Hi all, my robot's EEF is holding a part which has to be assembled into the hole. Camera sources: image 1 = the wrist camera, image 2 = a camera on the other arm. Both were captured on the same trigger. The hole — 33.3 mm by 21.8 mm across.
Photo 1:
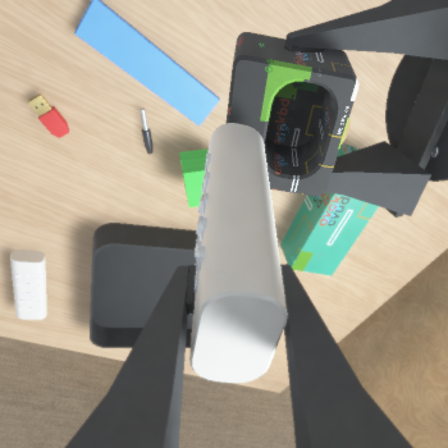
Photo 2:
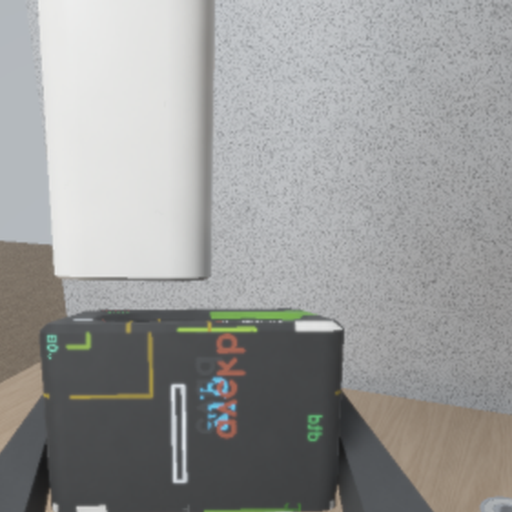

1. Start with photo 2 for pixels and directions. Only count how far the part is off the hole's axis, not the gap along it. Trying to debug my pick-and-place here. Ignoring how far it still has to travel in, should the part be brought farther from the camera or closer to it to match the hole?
Closer
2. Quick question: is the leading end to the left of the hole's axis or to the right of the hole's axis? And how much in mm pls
Left, 11.6 mm
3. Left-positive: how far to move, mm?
-11.6 mm
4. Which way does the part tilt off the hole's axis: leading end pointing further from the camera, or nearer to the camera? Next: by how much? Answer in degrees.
Further, 3°
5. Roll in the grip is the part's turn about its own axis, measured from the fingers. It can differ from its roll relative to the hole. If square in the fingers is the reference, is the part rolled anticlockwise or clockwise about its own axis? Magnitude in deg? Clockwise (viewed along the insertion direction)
Clockwise, 12°
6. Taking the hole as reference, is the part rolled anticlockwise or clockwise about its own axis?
Clockwise
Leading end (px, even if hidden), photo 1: [232, 165]
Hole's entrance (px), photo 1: [297, 133]
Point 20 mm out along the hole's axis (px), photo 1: [301, 160]
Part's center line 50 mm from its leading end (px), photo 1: [234, 251]
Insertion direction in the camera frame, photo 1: [0.01, -0.71, 0.70]
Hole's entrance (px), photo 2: [199, 316]
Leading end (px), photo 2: [134, 277]
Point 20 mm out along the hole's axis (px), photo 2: [198, 189]
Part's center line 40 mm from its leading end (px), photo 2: [129, 46]
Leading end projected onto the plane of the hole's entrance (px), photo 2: [135, 310]
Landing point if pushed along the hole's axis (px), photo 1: [233, 157]
